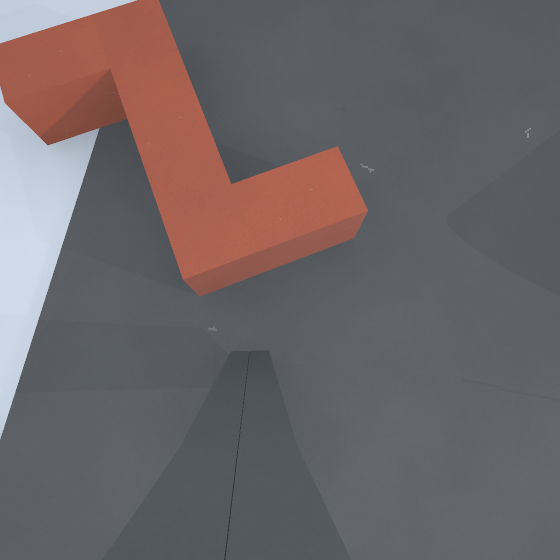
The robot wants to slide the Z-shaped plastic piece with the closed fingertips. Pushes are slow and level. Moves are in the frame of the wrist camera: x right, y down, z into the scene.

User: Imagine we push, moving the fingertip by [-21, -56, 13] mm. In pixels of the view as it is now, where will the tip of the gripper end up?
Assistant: [196, 206]

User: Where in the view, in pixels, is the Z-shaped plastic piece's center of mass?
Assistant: [178, 145]

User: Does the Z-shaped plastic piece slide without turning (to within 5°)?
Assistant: Yes.
